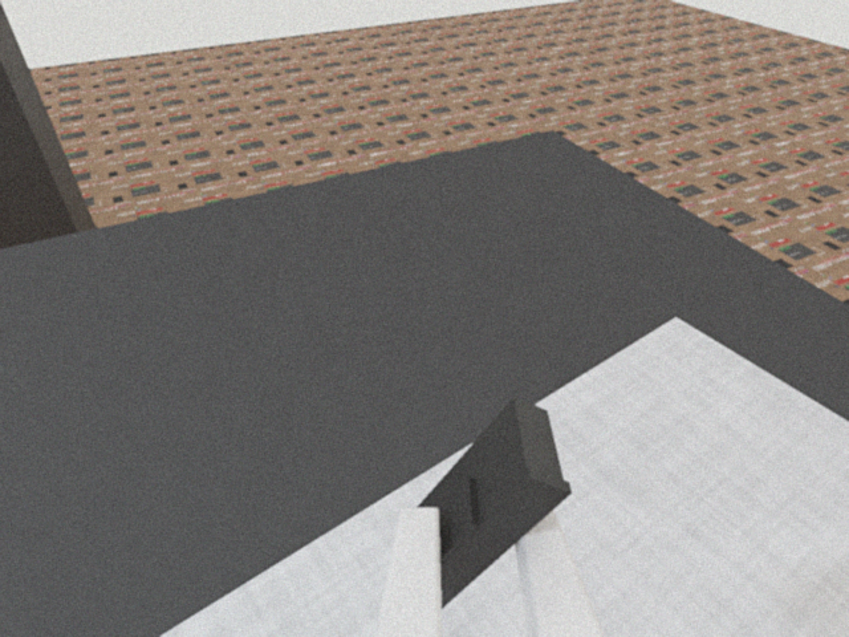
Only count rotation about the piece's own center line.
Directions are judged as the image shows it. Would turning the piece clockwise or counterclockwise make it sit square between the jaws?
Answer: counterclockwise

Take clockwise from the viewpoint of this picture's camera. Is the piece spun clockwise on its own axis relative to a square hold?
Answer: yes

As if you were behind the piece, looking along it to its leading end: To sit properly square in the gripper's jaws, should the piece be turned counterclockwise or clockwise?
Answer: counterclockwise
